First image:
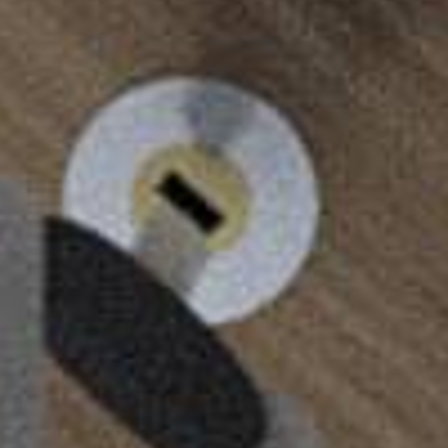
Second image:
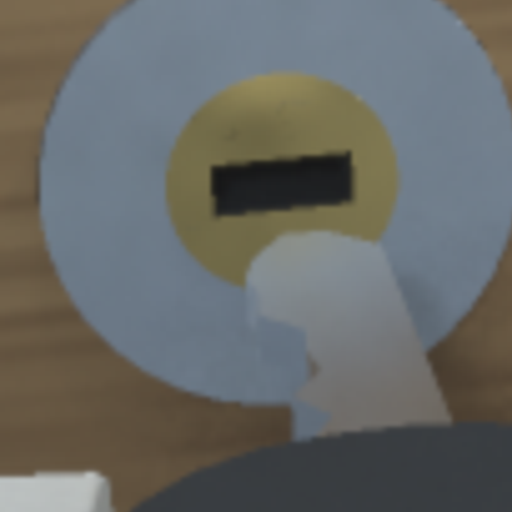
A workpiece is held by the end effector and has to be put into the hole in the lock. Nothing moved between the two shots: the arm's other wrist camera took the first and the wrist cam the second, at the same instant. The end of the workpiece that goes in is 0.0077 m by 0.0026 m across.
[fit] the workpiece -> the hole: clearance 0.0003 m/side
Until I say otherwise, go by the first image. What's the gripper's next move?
It's lined up and straight, so guide it straight in.
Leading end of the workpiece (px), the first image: (181, 228)
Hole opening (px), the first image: (190, 203)
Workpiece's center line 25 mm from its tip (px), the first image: (156, 295)
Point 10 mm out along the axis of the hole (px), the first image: (182, 225)
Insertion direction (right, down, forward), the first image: [0.11, -0.17, 0.98]
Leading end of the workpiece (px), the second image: (304, 254)
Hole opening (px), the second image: (282, 184)
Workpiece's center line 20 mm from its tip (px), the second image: (354, 408)
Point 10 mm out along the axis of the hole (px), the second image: (302, 245)
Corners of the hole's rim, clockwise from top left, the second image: (209, 165), (351, 151), (354, 202), (213, 217)
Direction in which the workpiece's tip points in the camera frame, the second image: [-0.16, -0.33, 0.93]
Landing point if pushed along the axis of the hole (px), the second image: (282, 184)
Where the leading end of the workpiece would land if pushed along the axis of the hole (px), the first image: (190, 203)
